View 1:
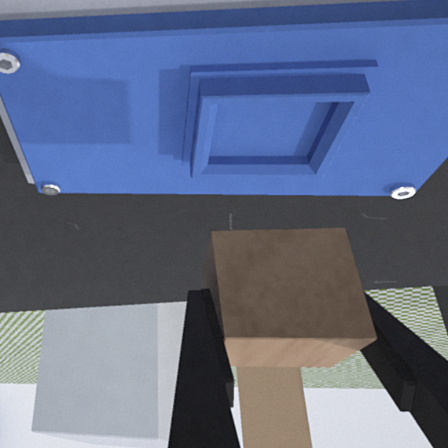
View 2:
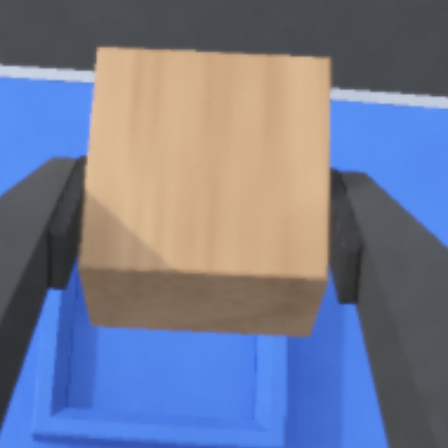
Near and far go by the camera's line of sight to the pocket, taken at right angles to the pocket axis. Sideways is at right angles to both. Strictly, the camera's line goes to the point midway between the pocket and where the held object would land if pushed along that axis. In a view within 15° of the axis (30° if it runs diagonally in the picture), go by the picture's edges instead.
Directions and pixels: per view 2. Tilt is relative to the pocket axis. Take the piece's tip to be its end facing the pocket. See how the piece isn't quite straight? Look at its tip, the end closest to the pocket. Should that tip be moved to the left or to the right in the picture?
Left
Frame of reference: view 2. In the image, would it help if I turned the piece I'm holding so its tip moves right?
No
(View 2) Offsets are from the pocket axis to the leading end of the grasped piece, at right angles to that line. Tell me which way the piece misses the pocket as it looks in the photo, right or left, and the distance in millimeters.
Right, 3.1 millimeters
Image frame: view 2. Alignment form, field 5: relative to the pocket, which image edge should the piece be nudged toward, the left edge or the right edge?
Left edge
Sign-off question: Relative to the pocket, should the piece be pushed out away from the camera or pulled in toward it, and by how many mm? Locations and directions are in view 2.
In toward the camera, 3.3 mm
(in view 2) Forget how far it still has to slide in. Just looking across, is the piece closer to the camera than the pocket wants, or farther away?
farther away
